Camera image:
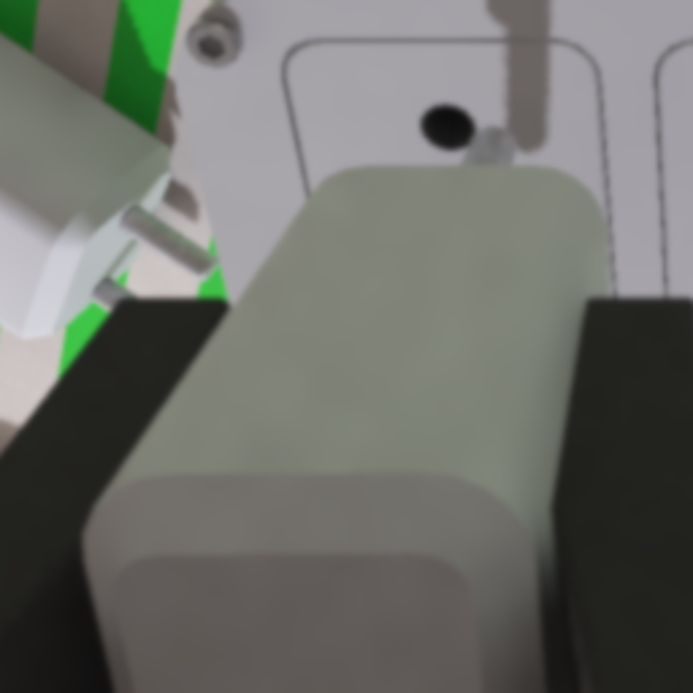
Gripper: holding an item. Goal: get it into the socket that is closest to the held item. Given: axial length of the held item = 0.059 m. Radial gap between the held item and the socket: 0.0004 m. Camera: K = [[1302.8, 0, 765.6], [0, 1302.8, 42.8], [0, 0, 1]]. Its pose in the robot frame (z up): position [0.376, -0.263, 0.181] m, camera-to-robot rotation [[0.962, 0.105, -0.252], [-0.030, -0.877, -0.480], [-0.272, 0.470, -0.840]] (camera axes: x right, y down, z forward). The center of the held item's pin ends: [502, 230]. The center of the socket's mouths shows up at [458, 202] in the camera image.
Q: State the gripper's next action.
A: Tilt the item's tail end 2° to the right and 8° further from the camera, pivoting on its tip. Shift the item 5.1 mm to the left and 5.0 mm further from the camera. Then guide it straight in.
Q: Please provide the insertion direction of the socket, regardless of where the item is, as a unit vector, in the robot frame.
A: [-0.27, 0.01, -0.96]
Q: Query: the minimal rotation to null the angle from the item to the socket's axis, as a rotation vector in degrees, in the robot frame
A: [8, -1, -2]
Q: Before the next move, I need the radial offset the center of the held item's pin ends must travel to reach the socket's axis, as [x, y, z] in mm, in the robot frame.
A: [-6.3, -2.8, 1.8]
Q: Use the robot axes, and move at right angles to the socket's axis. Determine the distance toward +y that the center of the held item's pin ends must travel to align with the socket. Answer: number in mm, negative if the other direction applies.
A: -2.8
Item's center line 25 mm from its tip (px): [447, 379]
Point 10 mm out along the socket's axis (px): [438, 261]
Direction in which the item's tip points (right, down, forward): [-0.01, -0.35, 0.94]
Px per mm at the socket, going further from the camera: 7.5
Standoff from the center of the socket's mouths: 8.8 mm
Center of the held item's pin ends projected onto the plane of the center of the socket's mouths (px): [516, 179]
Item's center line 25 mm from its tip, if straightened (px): [449, 415]
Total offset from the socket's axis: 7.1 mm
